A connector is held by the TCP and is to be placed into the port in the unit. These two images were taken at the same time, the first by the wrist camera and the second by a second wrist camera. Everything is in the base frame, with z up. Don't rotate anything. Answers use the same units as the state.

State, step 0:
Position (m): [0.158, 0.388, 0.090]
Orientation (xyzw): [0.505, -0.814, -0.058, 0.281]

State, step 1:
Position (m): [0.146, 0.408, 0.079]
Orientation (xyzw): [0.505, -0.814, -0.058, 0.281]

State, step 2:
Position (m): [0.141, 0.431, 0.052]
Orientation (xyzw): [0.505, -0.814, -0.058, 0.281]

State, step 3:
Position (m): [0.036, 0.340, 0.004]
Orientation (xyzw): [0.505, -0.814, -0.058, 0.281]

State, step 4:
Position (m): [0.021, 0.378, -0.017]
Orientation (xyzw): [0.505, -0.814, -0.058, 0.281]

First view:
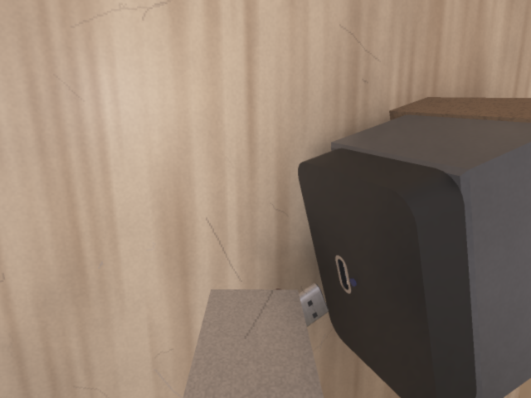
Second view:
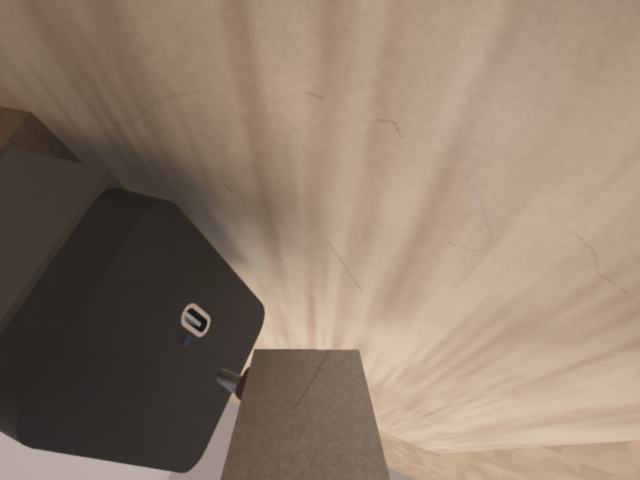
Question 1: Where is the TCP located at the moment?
[0.021, 0.378, -0.017]

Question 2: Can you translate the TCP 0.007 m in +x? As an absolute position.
[0.028, 0.378, -0.017]
